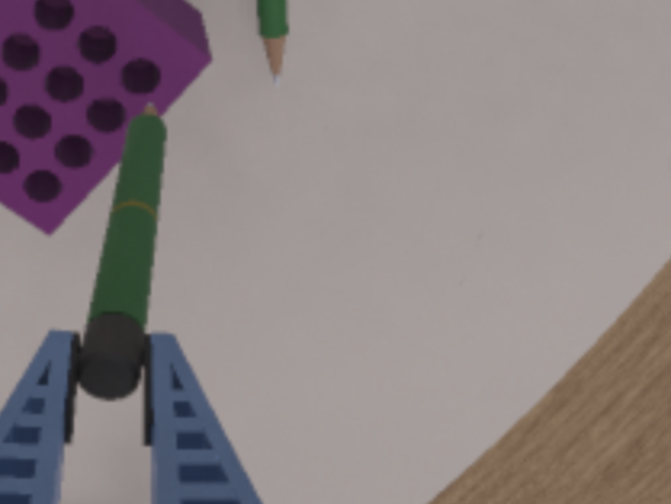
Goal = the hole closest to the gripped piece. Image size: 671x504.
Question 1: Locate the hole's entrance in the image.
(140, 77)
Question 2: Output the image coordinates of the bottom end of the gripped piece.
(151, 103)
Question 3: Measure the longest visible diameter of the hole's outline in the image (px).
40 px
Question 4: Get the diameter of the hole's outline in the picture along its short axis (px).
36 px
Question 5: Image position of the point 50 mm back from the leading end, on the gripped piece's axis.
(139, 179)
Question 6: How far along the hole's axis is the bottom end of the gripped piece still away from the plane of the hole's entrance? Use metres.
0.0175 m
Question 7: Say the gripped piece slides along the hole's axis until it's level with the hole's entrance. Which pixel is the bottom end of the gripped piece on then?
(150, 79)
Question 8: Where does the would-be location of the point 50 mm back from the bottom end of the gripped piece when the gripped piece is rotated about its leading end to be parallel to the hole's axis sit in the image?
(155, 192)
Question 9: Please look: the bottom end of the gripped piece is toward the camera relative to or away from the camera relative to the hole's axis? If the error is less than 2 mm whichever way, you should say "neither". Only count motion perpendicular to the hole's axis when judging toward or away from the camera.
neither
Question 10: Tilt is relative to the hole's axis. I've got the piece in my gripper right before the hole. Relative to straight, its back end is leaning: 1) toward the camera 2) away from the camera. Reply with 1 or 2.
1
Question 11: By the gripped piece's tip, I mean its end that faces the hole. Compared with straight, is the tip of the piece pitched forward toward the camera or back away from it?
The tip is pitched back away from the camera.
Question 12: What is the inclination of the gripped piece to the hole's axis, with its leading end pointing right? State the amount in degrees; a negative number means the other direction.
4
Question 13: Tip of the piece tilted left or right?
Right
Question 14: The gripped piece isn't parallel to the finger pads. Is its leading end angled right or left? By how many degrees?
right, 5°
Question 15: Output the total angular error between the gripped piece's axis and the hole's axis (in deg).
6°
